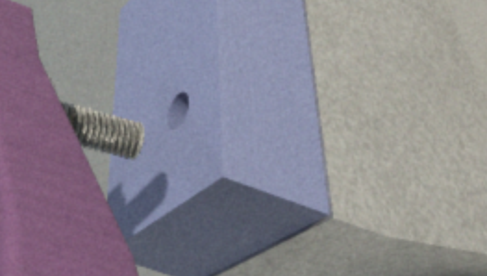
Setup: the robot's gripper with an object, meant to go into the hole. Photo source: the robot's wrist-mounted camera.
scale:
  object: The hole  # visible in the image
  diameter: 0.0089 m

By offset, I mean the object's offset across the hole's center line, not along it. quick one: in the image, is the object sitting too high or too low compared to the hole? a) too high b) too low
b
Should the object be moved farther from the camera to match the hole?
Yes
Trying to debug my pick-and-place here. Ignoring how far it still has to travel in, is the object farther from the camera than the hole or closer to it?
Closer
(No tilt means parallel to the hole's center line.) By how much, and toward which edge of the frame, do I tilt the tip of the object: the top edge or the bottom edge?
5° toward the bottom edge
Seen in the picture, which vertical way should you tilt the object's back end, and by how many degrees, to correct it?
Up, 5°
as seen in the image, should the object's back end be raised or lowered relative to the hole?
it should be raised.
